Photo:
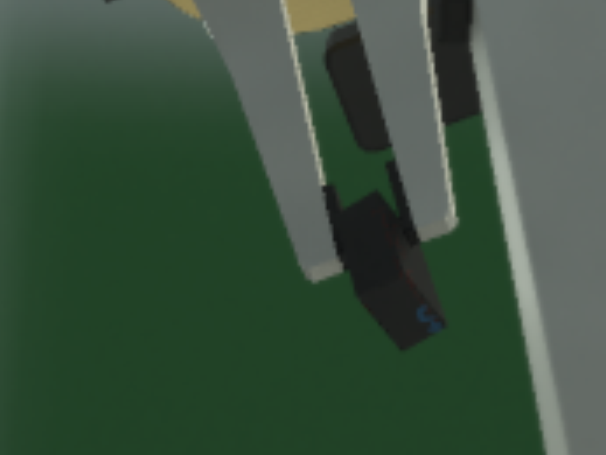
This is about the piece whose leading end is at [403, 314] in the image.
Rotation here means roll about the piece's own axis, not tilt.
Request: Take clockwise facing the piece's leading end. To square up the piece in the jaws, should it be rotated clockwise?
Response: yes
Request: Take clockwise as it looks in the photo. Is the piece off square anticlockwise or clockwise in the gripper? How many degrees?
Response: 10.6° anticlockwise
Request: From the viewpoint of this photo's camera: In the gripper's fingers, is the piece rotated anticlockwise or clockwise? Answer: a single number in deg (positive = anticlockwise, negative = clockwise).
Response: +10.6
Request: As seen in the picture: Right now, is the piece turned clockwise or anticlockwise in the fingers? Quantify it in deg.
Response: 10.6° anticlockwise
